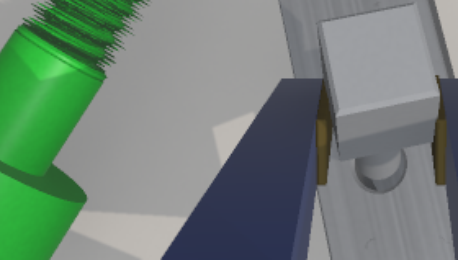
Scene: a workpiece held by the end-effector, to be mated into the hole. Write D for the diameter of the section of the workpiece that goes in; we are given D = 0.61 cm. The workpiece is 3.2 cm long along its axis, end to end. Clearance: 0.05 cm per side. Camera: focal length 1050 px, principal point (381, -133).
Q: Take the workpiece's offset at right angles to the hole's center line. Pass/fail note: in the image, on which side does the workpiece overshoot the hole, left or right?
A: Right

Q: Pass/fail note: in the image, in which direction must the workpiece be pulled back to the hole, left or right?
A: Left

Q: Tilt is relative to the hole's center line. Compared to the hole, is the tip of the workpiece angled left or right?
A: Left.

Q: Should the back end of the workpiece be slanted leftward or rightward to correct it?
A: It should be slanted leftward.

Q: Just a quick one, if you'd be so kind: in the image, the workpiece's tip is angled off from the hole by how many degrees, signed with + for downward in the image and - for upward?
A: +13°
